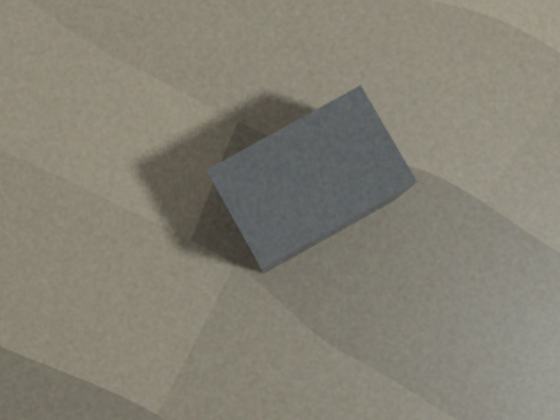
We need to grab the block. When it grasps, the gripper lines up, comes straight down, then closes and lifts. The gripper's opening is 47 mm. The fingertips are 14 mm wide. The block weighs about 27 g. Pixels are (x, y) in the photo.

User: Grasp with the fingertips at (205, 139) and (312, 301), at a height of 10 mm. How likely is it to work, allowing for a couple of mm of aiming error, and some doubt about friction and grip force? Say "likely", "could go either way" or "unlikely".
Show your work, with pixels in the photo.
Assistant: Way in: clear.
The fingers overlap it by 23 mm from their tips.
Width at the pads: 24 mm
Once gripped, the pads press on it head-on.
Weight: about 27 g
Center of mass: (308, 186), 15 mm horizontally from the middle of where it's gripped
The pads can hold that.
Answer: likely
